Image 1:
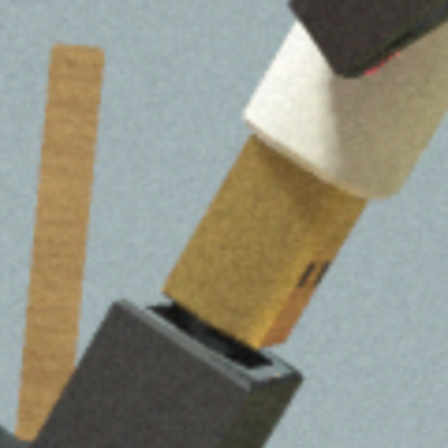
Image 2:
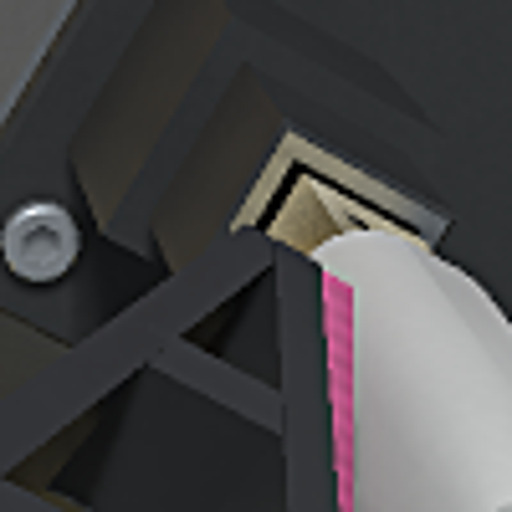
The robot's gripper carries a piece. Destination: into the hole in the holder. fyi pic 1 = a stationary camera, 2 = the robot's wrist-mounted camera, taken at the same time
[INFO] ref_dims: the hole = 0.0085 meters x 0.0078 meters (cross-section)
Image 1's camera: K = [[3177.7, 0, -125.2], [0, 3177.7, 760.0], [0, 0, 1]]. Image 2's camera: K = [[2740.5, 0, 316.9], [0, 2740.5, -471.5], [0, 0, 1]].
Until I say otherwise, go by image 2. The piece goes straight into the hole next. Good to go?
Yes. It's lined up and straight, so guide it straight in.
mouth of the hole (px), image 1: (213, 336)
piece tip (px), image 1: (223, 319)
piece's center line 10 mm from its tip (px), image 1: (301, 187)
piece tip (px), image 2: (328, 263)
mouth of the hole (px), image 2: (322, 255)
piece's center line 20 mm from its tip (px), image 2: (414, 399)
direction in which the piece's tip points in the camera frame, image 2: [-0.20, -0.06, 0.98]
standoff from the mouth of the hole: 1.3 mm
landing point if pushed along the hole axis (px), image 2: (323, 256)
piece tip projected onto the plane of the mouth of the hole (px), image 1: (214, 336)
